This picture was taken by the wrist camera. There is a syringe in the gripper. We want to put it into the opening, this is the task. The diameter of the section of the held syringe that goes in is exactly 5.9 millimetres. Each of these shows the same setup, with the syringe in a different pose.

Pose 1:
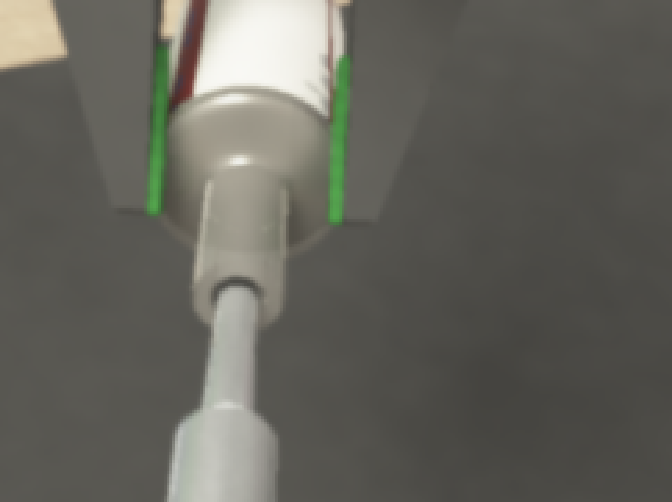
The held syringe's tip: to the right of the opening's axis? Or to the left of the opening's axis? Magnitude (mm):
0 mm

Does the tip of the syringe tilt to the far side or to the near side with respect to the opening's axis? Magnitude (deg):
0 degrees

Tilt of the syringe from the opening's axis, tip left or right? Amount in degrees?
0 degrees

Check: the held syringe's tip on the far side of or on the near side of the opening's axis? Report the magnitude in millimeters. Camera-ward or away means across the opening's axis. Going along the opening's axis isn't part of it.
0 mm
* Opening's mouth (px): (238, 298)
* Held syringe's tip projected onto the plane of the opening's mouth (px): (237, 300)

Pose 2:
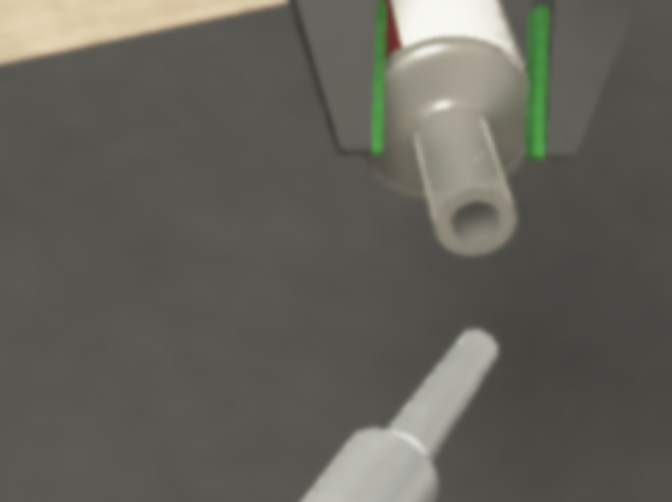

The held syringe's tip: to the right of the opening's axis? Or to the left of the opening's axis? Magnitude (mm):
Left, 4 mm

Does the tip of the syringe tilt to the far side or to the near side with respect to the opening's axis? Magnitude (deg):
Far side, 12 degrees

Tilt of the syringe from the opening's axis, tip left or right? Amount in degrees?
Right, 29 degrees
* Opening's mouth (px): (475, 221)
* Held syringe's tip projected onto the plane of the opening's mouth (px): (448, 223)

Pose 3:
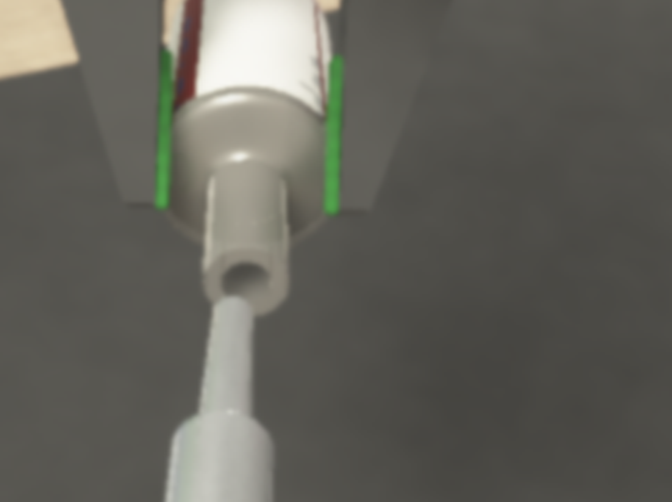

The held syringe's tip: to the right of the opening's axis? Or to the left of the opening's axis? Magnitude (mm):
Left, 2 mm

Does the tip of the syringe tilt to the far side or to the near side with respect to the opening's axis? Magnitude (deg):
Far side, 1 degree

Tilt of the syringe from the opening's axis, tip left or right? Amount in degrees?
Right, 2 degrees

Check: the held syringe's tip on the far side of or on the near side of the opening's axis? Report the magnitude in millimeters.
Near side, 3 mm
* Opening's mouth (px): (246, 282)
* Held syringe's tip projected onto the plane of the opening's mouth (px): (234, 264)

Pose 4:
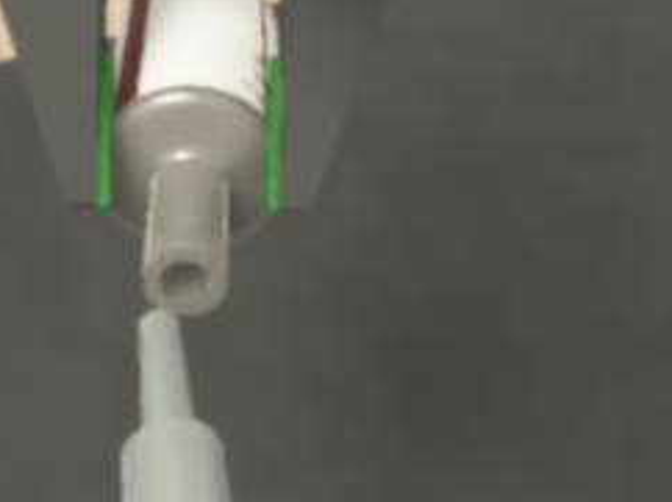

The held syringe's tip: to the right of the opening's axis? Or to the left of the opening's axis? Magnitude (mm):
Left, 3 mm

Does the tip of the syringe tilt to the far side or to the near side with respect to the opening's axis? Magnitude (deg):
Far side, 5 degrees

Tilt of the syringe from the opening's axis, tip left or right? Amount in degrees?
Left, 6 degrees

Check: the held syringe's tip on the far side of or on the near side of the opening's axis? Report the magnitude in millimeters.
Near side, 2 mm
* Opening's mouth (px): (185, 282)
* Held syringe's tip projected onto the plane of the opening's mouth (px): (163, 267)

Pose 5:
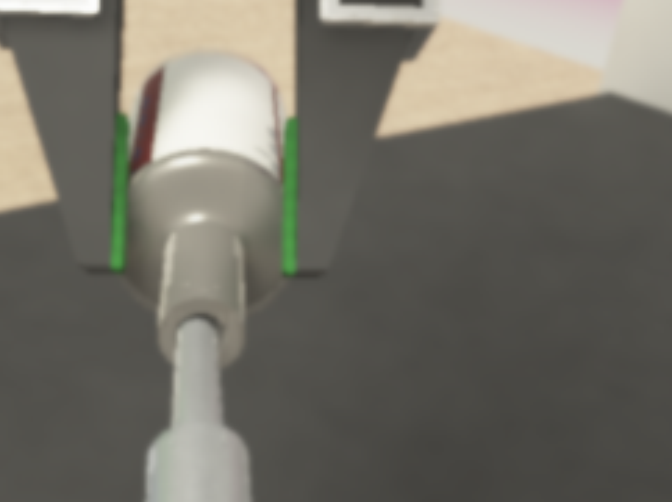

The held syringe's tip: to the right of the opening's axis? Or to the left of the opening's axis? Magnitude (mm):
Left, 1 mm

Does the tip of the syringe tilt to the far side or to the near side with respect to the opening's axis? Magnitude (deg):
Near side, 2 degrees

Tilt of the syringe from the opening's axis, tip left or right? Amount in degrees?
Left, 2 degrees

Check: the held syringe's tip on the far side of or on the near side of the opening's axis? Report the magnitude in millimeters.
Near side, 3 mm
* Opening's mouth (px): (201, 336)
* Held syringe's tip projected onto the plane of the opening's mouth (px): (197, 315)

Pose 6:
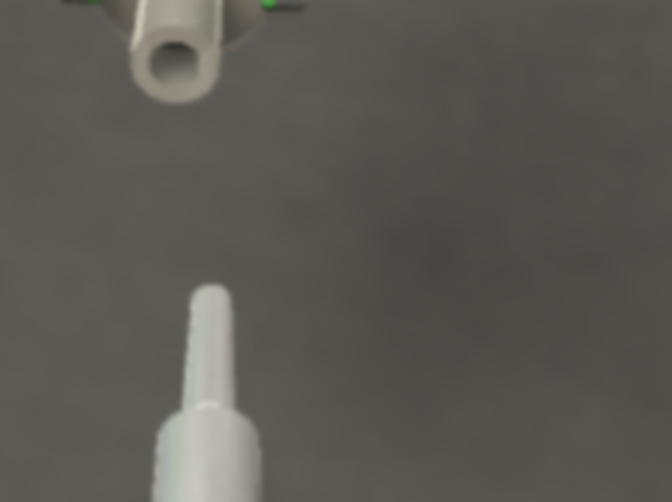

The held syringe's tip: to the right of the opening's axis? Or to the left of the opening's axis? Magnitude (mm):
Right, 7 mm

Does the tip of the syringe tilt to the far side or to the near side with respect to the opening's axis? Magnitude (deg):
Far side, 2 degrees

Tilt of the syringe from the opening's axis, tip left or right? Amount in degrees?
0 degrees

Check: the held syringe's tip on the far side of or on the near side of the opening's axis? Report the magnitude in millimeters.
Far side, 20 mm
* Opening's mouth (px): (174, 65)
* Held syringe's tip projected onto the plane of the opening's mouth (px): (215, 194)

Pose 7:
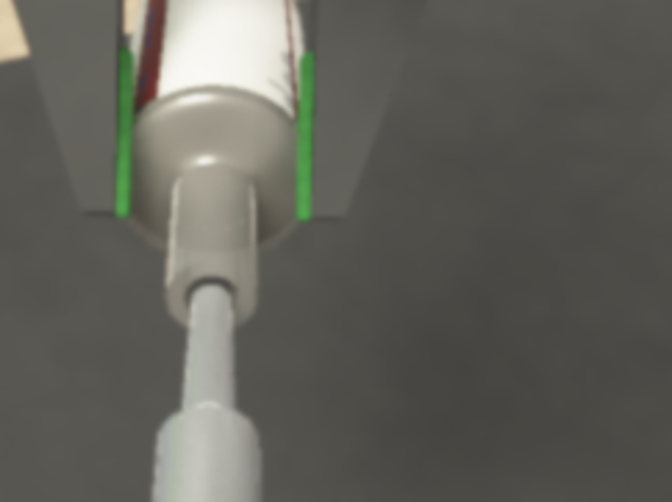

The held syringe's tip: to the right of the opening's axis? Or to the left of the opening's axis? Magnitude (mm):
0 mm

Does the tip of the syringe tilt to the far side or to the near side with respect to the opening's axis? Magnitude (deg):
0 degrees

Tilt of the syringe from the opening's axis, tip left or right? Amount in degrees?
0 degrees

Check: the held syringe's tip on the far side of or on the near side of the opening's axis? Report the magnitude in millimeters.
0 mm
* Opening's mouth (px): (211, 297)
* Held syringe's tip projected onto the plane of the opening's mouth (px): (211, 297)

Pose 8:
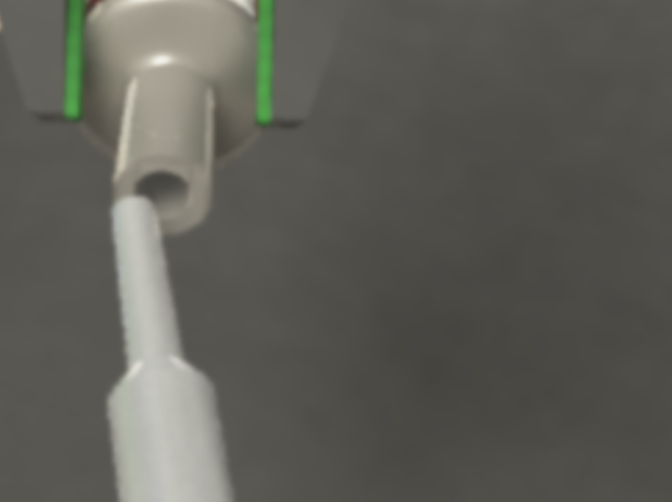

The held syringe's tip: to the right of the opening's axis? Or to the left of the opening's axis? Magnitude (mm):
Left, 3 mm

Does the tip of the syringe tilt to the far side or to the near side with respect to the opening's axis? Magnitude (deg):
Near side, 17 degrees

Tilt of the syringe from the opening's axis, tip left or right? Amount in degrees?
Left, 11 degrees
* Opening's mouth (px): (162, 195)
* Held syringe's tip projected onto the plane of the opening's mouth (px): (135, 193)
